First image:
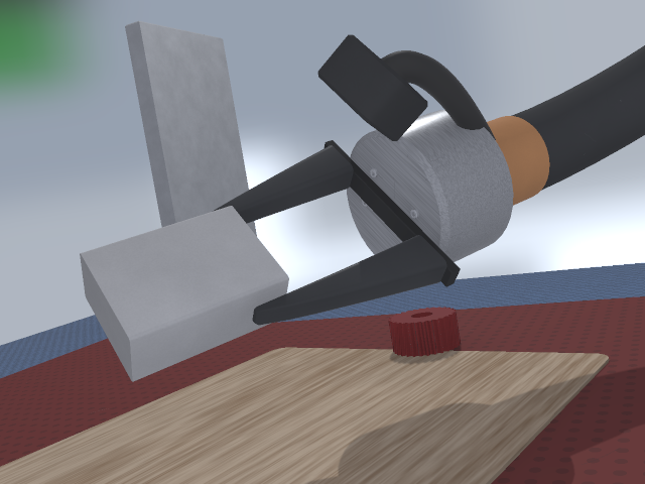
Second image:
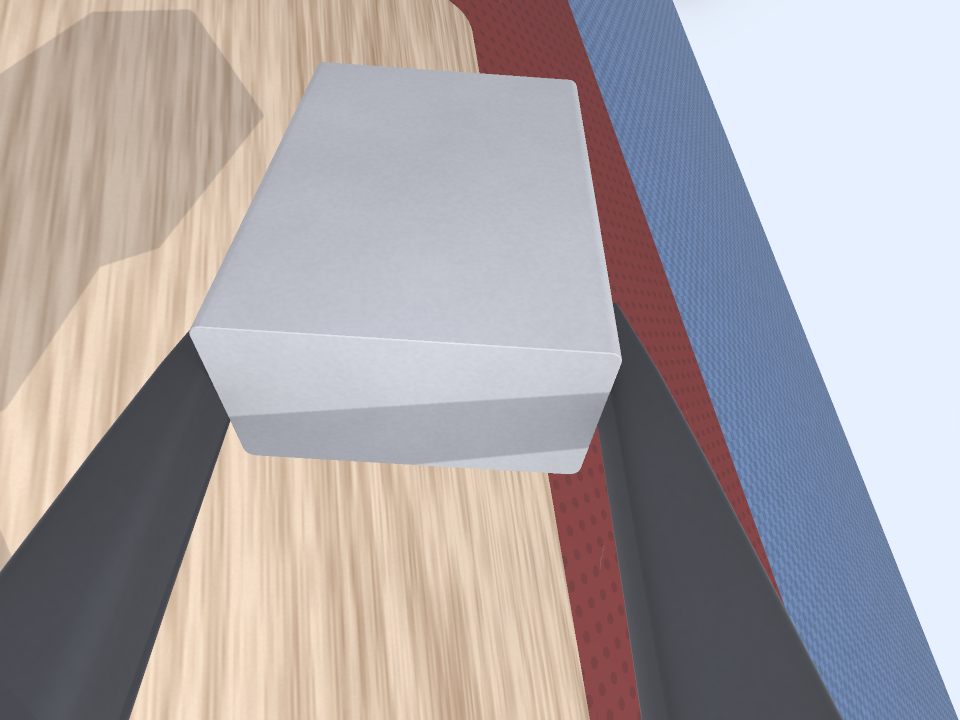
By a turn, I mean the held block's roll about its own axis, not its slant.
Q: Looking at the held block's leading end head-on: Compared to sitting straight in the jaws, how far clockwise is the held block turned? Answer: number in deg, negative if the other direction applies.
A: -2.1

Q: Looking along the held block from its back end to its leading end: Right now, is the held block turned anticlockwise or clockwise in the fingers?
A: clockwise

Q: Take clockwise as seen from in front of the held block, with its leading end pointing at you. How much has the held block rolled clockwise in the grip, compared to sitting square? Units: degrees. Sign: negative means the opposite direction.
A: -2.1

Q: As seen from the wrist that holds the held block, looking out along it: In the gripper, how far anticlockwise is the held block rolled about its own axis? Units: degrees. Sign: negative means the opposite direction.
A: -2.1

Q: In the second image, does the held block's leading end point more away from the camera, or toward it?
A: away
